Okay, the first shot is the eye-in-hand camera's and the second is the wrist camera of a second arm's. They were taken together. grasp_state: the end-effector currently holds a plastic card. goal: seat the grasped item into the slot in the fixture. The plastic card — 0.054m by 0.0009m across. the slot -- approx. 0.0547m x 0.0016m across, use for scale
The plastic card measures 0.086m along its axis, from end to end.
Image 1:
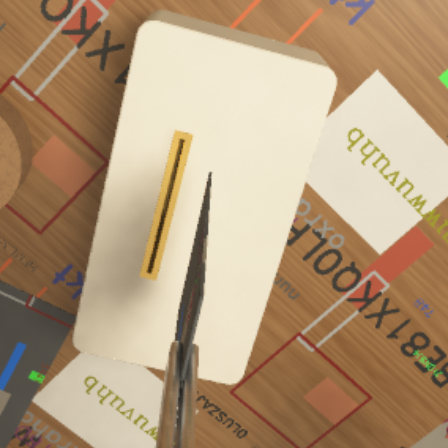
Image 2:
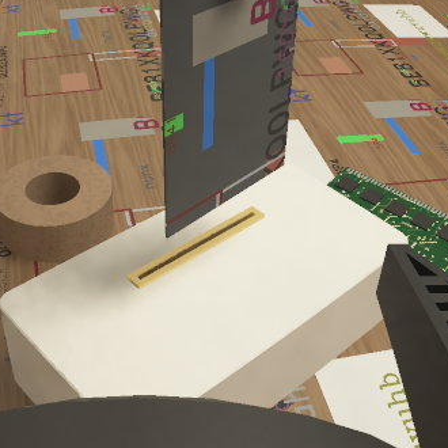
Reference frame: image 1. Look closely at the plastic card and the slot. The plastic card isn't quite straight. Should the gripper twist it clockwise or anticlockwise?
clockwise
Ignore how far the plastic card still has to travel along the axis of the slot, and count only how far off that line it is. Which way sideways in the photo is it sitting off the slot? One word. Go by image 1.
right
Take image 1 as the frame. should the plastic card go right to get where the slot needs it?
no
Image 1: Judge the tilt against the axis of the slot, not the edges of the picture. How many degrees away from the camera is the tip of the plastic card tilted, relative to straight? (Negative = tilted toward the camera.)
-2°
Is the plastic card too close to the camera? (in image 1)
No.
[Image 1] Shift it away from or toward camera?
Toward
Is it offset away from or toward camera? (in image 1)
Away
